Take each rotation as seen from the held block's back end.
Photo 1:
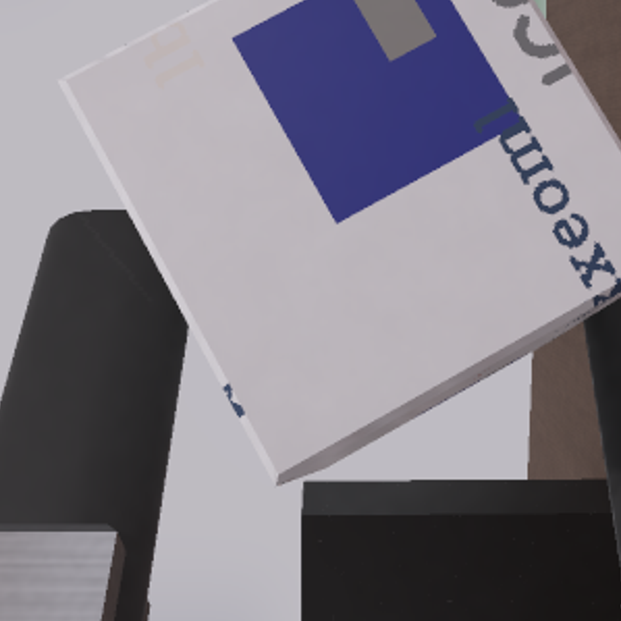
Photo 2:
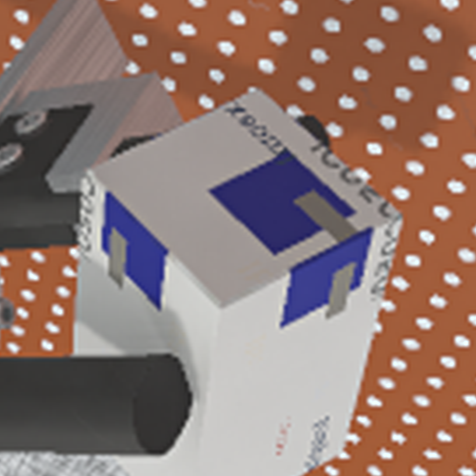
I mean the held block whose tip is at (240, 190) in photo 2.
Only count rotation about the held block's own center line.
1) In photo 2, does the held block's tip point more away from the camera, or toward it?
toward
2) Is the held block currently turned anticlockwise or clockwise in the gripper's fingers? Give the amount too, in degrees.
29 deg anticlockwise
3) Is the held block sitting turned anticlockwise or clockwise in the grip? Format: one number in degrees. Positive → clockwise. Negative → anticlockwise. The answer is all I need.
-29
